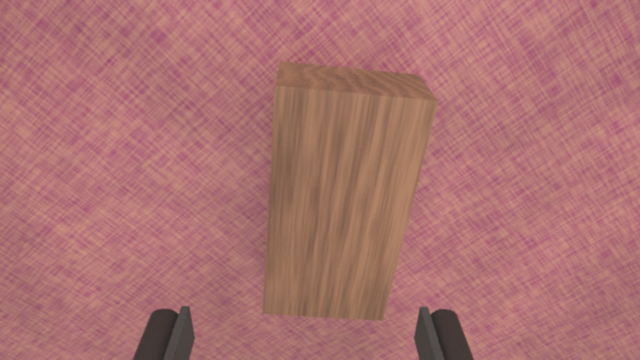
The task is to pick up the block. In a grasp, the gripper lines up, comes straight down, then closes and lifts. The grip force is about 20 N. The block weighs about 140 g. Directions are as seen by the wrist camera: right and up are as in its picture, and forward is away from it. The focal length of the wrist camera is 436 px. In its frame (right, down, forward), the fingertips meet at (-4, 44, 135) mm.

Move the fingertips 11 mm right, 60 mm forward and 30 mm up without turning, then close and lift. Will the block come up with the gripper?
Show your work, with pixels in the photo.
Open fingertips: (257, 210) and (412, 211)
Their height above the table: 25 mm
Way in: clear.
The fingers overlap it by 8 mm from their tips.
Width at the pads: 60 mm
Once gripped, the pads press on it about 5° from head-on.
Weight: about 140 g
Center of mass: (335, 201), 1 mm horizontally from the middle of where it's gripped
The pads can hold that.
Answer: Yes
